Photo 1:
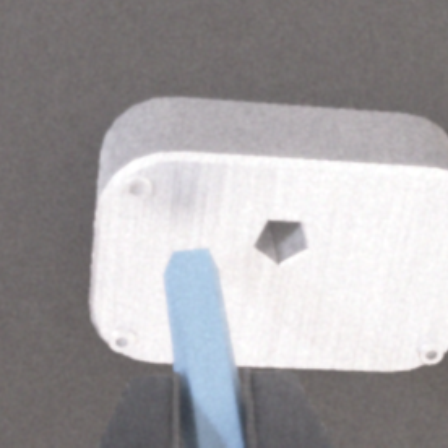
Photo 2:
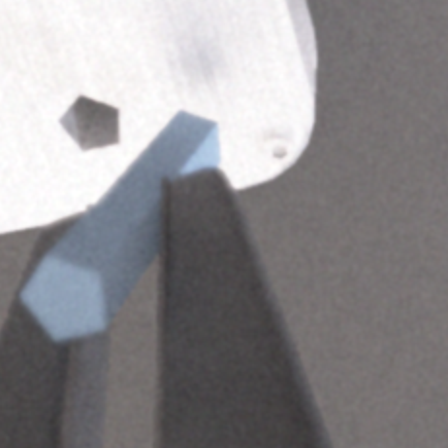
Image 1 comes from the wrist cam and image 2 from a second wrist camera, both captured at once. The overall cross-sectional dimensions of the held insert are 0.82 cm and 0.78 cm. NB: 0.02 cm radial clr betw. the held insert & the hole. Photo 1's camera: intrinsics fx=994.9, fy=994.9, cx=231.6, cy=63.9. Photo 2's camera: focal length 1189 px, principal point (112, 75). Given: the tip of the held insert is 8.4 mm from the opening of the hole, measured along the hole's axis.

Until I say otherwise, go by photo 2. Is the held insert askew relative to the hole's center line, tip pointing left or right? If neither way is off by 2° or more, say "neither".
Right

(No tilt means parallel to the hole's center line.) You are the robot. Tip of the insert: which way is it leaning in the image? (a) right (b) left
a

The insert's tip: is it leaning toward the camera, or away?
away

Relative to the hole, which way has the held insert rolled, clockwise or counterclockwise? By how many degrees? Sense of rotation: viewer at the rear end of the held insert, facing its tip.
Counterclockwise, 8°

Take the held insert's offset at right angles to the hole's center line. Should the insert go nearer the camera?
No

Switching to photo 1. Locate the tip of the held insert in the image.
(190, 265)

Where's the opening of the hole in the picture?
(282, 241)

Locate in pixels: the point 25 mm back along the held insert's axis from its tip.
(214, 420)

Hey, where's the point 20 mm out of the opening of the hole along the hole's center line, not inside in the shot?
(301, 326)

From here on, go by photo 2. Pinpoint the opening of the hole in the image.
(91, 125)

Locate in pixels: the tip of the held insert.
(192, 141)

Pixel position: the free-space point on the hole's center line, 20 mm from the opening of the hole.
(59, 211)

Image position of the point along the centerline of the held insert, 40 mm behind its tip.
(77, 284)

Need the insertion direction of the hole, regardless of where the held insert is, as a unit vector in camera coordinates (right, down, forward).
[0.17, -0.46, 0.87]

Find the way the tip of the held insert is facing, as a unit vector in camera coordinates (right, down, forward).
[0.32, -0.27, 0.91]

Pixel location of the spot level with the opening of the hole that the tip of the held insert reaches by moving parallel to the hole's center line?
(199, 107)

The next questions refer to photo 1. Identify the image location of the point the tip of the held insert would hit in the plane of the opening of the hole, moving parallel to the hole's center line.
(188, 232)

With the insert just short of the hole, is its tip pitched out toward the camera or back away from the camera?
Out toward the camera

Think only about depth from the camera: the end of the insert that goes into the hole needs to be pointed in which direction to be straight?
Away from the camera
